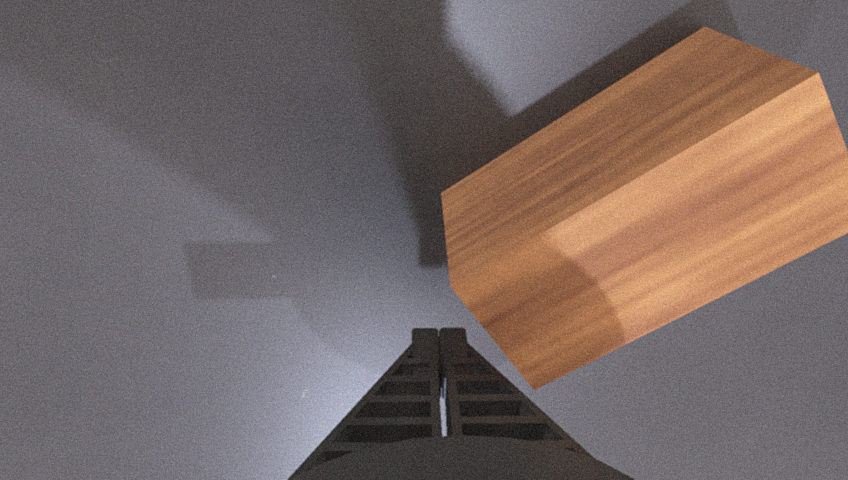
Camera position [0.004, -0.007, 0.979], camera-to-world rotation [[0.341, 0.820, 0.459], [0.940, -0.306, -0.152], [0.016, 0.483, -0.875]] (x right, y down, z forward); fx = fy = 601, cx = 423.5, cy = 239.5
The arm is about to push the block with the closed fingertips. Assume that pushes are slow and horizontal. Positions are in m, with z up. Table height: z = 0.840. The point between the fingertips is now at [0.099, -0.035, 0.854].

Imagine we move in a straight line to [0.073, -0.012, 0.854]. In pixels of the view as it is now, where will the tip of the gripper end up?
[496, 231]

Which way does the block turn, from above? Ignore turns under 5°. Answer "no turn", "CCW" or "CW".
CW
